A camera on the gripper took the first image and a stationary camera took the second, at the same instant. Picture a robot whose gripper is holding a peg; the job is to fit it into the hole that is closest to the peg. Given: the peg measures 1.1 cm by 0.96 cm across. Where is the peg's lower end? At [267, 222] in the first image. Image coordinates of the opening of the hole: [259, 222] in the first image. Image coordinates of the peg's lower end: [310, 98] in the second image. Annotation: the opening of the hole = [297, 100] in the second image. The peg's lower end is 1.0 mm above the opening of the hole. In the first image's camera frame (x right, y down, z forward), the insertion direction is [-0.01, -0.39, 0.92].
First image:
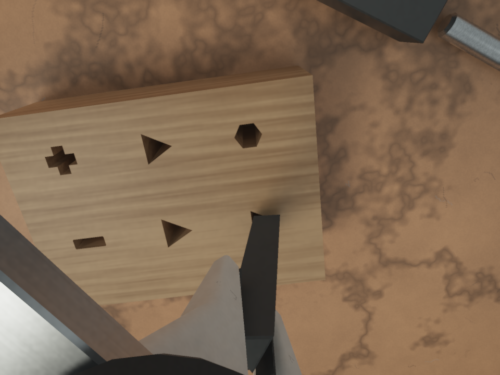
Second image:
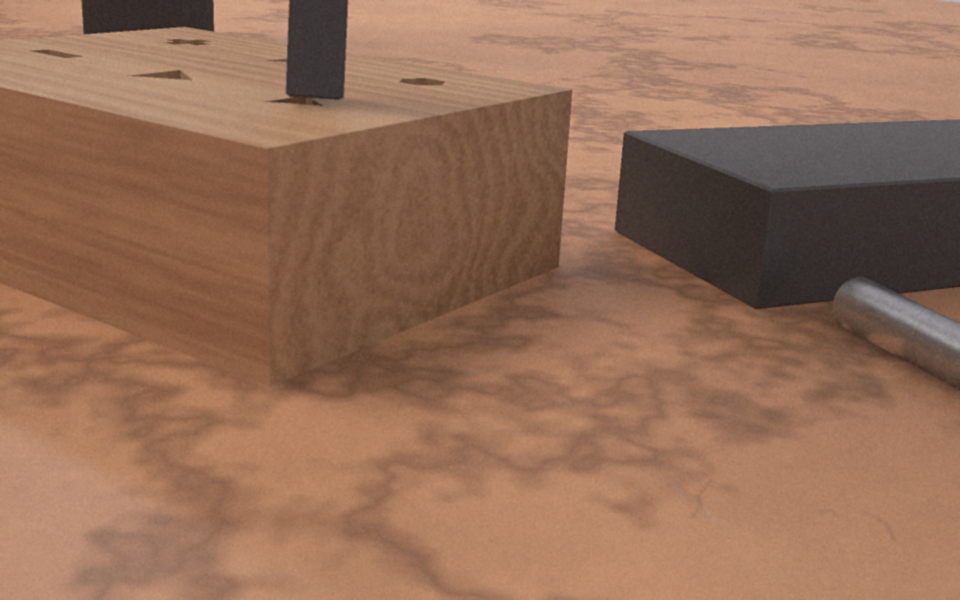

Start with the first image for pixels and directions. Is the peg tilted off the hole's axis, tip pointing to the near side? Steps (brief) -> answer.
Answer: If it were straight, the peg would be seen about 28° from end-on
It's seen about 20° from end-on
Its rear end leans 28 - 20 = 8° to the near side, so its tip points to the far side
So: no
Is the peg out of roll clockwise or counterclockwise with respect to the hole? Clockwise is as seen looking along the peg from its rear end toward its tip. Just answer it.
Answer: counterclockwise
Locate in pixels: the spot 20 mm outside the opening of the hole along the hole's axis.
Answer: [261, 247]
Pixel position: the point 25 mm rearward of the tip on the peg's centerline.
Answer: [264, 245]
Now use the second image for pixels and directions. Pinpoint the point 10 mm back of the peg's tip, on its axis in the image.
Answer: [312, 43]
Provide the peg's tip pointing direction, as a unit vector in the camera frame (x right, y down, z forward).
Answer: [-0.07, 0.98, 0.17]
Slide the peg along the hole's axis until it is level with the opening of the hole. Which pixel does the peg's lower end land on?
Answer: [310, 103]
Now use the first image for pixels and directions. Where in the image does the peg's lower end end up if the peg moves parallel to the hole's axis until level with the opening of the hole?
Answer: [267, 221]
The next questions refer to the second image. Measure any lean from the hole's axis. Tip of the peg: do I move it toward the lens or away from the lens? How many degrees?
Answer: Away from the lens, 10°
